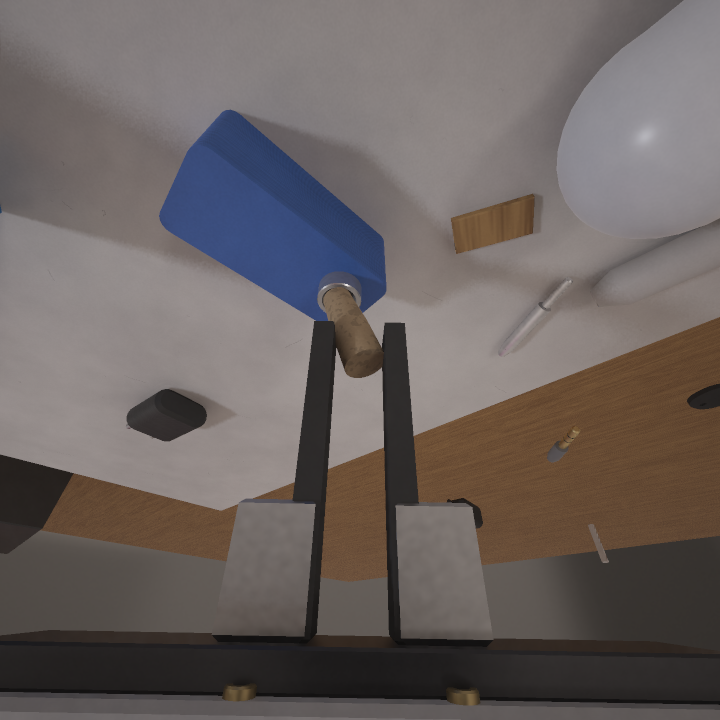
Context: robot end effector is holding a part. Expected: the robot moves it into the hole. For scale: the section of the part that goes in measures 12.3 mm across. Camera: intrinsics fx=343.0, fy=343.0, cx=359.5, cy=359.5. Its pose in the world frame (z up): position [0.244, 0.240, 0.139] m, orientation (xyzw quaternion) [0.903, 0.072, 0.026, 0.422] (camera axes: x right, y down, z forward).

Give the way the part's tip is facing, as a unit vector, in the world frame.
[-0.33, -0.03, -0.94]
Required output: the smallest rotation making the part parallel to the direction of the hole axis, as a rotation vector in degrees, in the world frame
[2, -19, 0]
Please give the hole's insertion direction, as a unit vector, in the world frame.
[0.00, 0.00, -1.00]
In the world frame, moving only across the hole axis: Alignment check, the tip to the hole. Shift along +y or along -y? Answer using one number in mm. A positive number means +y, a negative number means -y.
-5.9
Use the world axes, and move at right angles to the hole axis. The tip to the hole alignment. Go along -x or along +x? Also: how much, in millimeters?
1.2 mm +x
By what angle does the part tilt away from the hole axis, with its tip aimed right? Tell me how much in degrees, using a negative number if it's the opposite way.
-19
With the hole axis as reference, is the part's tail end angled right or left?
right
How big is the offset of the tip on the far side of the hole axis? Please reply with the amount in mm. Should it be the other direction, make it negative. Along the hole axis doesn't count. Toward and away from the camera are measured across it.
-5.9
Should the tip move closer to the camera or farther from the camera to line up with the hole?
farther
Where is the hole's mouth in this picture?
[339, 301]
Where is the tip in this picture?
[336, 298]
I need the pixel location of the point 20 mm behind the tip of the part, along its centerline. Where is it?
[354, 338]
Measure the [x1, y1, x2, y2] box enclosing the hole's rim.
[321, 287, 356, 314]
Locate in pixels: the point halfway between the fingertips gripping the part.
[359, 334]
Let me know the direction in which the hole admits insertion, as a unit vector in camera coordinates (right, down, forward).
[0.01, -0.77, 0.64]
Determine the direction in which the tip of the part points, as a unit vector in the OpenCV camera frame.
[-0.32, -0.74, 0.60]
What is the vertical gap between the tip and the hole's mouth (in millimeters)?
5.5
